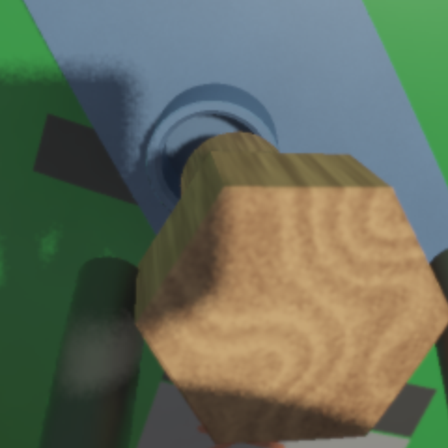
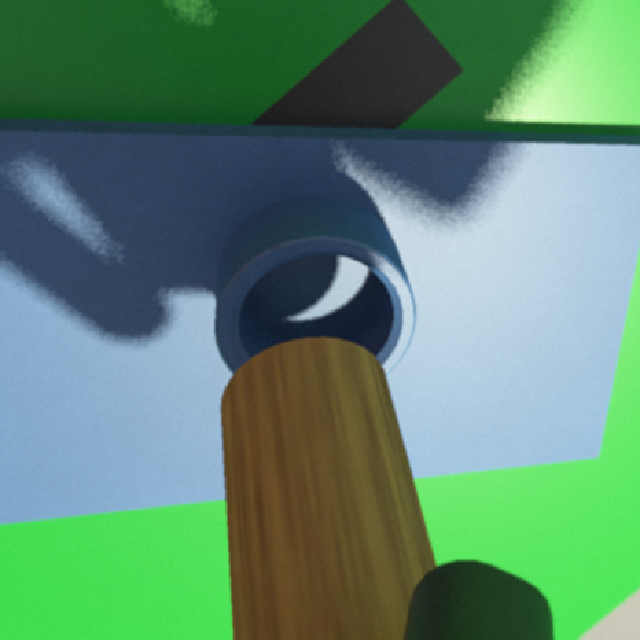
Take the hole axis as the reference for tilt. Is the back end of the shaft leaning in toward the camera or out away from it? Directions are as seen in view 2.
away
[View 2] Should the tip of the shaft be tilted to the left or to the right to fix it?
The tip should be tilted to the right.
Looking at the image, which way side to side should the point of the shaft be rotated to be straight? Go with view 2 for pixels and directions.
Right
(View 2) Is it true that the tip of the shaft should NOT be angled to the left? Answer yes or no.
yes
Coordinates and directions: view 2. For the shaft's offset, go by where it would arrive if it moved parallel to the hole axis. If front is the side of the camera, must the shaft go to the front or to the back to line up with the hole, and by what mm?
To the front, 3.9 mm.
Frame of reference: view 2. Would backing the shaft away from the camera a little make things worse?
Yes
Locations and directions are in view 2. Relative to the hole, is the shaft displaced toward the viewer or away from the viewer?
Away from the viewer
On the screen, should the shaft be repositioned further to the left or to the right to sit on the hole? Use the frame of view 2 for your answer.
It should be repositioned further to the right.
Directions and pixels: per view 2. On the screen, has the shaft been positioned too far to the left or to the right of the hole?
It has been positioned too far to the left.
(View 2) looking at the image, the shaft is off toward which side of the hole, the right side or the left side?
the left side
